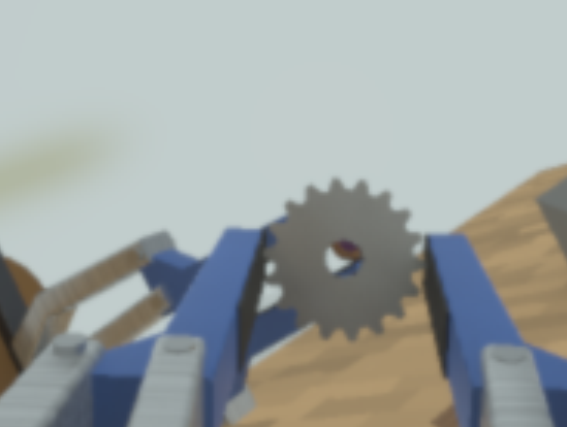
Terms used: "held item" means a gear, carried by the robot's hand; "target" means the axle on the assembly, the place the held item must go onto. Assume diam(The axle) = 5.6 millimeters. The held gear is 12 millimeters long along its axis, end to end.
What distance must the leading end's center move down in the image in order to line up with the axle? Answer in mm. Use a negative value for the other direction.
-4

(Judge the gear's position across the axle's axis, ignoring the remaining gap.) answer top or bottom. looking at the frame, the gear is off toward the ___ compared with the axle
bottom
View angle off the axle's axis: 1 degree
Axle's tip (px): (350, 239)
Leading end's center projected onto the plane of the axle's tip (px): (344, 257)

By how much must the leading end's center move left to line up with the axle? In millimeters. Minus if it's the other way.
-1

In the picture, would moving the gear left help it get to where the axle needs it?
No
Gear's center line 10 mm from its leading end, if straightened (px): (344, 258)
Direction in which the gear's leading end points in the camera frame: [0.03, 0.14, 0.99]
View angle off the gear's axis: 1 degree

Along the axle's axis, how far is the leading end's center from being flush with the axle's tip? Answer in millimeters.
Hard to tell when looking along the axis: roughly 6 to 26 mm. A side view would settle it.
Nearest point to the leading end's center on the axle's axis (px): (350, 238)
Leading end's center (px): (344, 258)
